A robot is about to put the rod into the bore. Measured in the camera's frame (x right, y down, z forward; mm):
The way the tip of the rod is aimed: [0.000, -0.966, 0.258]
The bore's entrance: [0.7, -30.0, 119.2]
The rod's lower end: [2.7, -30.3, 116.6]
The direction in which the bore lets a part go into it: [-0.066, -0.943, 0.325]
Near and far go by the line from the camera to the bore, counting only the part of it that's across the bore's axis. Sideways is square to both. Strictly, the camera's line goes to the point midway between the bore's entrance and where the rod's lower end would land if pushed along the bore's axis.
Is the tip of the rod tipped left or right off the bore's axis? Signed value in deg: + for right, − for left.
4
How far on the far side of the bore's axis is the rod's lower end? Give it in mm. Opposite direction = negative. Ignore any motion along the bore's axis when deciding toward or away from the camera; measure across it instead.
-2.4
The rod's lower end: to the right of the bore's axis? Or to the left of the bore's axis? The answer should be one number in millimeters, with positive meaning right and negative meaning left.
2.1
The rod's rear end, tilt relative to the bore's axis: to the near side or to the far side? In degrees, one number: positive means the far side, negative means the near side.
4
